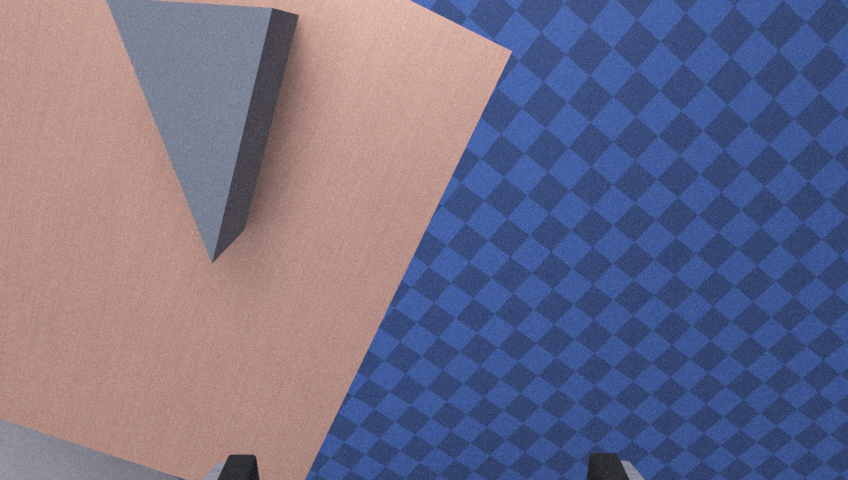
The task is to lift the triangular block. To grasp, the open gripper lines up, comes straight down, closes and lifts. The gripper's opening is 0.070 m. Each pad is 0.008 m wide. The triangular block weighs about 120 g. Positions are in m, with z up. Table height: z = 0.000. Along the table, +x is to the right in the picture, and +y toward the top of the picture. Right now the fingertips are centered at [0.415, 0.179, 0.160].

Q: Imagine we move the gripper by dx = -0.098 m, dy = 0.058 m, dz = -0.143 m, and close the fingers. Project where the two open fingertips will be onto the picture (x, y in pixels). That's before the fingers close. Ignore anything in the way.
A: [112, 114] and [275, 113]

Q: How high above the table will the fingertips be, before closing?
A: 0.018 m

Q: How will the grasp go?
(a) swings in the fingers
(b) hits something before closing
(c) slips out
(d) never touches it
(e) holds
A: e

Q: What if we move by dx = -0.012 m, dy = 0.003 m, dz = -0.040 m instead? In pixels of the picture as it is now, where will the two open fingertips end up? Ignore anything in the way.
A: [255, 355] and [502, 354]

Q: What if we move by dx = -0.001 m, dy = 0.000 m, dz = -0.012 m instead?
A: [267, 435] and [565, 433]

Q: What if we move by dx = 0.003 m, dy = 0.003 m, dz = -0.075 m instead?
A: [331, 300] and [533, 299]

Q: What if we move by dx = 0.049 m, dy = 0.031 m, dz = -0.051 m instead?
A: [470, 250] and [716, 249]

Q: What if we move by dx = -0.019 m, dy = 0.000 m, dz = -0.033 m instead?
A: [224, 379] and [480, 378]
